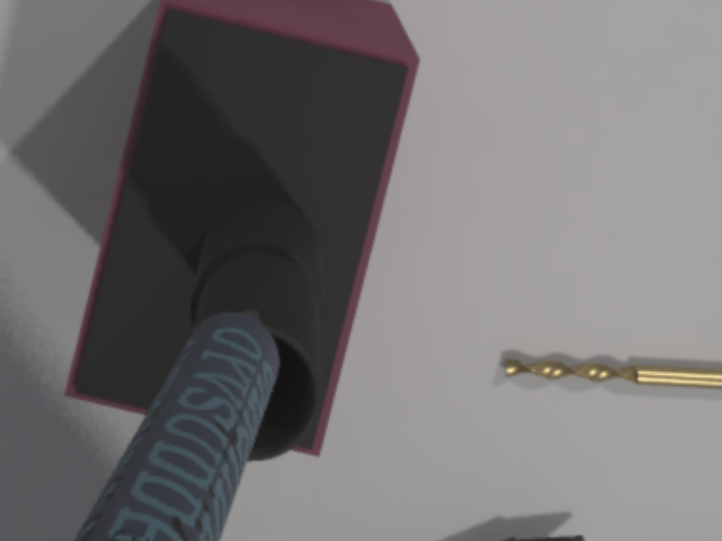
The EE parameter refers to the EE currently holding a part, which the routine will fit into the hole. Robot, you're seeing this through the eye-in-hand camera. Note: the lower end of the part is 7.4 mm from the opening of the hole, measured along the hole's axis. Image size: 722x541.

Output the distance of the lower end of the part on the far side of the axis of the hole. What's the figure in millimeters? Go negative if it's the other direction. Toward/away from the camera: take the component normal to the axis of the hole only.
-20.1
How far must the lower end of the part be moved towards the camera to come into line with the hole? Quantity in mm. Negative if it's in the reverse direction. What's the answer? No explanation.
-20.1
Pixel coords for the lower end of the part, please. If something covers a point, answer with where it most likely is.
(253, 313)
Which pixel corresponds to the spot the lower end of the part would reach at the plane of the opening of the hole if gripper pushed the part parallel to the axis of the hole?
(254, 297)
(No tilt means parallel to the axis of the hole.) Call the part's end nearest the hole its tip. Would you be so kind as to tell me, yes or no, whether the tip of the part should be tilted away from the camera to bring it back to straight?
No
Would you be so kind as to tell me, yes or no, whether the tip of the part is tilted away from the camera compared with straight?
Yes
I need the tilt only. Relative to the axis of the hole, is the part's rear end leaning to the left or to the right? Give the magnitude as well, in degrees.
8° left
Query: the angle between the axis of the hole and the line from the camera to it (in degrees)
28
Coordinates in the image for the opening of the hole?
(251, 393)
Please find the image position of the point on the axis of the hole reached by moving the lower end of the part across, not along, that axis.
(250, 412)
